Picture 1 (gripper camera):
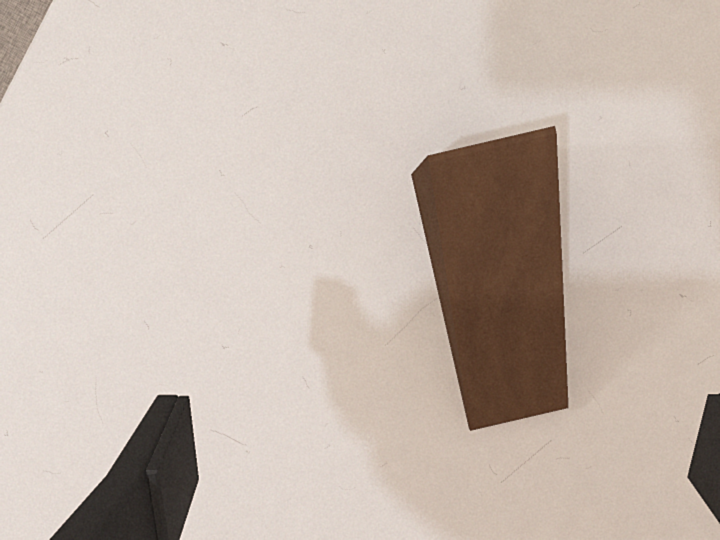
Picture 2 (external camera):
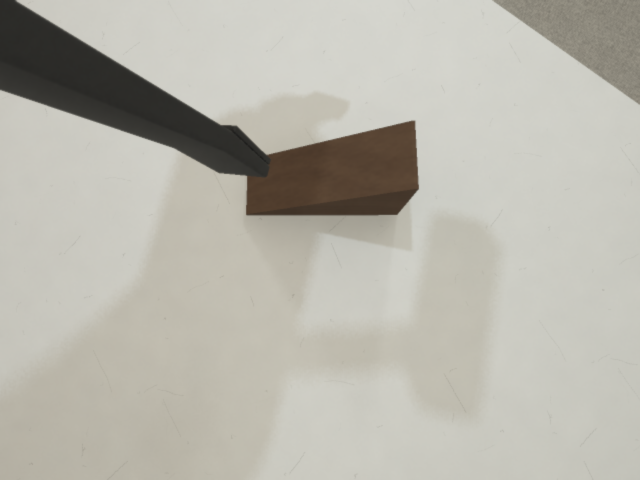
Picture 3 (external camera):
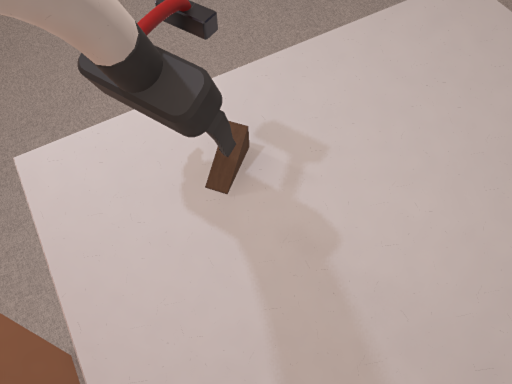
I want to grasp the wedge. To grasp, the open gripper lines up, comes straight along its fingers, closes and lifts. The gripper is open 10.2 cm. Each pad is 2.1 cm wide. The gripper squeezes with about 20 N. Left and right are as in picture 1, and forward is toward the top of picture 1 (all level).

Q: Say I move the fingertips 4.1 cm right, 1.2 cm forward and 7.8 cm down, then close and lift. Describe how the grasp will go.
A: It's held firmly, and lifts cleanly.
